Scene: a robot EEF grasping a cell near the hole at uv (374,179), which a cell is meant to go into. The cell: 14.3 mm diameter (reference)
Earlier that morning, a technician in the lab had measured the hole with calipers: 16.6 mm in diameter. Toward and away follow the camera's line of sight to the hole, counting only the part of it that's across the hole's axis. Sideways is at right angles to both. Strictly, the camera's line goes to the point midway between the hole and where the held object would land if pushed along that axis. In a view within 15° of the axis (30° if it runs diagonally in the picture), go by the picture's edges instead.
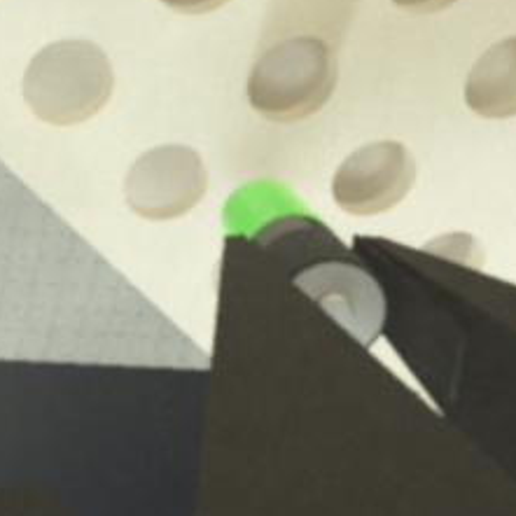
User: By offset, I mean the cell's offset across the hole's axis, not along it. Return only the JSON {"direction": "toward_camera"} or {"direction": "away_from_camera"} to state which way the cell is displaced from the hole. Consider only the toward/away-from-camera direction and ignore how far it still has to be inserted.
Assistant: {"direction": "toward_camera"}
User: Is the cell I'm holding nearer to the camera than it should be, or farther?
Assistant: It's nearer than it should be.
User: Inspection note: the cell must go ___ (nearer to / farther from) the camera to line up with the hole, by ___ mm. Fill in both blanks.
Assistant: Farther from, 21 mm
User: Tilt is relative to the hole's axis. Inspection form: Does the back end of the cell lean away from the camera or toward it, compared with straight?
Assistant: The back end leans 20° toward the camera.
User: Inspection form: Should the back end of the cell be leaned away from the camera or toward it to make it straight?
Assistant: The back end should be leaned 20° away from the camera.
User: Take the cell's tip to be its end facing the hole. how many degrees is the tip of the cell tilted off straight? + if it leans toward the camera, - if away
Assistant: -20°
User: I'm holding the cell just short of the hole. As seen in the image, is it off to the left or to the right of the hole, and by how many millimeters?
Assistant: To the left, 20 mm
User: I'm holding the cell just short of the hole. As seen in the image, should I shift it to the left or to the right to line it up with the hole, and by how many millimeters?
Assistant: To the right, 20 mm
